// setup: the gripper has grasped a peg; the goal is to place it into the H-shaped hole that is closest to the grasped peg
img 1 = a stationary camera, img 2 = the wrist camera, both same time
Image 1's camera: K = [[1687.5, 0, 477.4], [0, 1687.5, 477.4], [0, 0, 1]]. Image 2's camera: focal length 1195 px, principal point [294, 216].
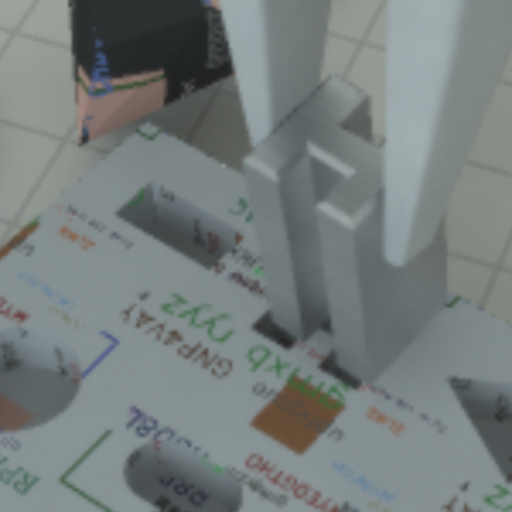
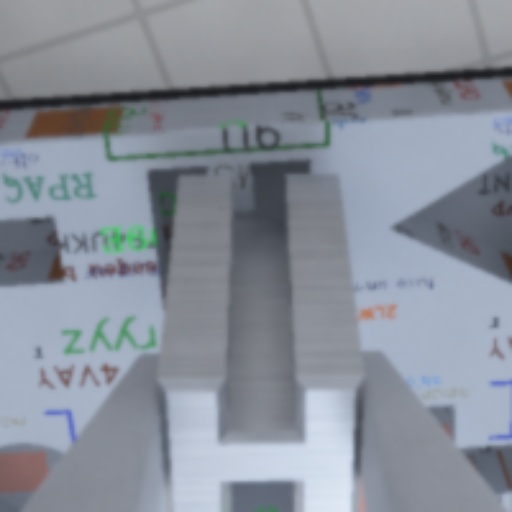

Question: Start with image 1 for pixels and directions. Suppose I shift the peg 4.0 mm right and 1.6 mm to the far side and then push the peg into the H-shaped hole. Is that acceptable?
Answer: Not yet. That move goes the wrong way. Tilt the peg's rear end 4° right and 5° to the far side, pivoting on its leading end. Roll it 3° counterclockwise, as seen from its rear end. Move the peg 4.0 mm left and 1.6 mm to the far side. Then guide it straight in.
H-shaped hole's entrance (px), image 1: [341, 317]
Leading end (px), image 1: [361, 315]
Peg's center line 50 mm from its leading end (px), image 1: [343, 157]
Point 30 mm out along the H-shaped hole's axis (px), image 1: [341, 218]
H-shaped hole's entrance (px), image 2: [235, 238]
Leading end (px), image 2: [259, 238]
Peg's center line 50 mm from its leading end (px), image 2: [261, 443]
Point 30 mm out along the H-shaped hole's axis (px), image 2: [232, 328]
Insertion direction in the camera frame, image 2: [-0.03, -0.42, 0.91]
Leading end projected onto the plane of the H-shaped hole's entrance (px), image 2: [259, 231]
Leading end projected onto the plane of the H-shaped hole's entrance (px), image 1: [360, 323]

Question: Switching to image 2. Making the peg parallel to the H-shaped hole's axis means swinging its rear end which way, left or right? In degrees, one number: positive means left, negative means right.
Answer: 0

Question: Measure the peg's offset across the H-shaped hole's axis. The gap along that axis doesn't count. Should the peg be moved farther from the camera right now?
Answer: Yes

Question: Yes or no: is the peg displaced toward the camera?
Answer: Yes
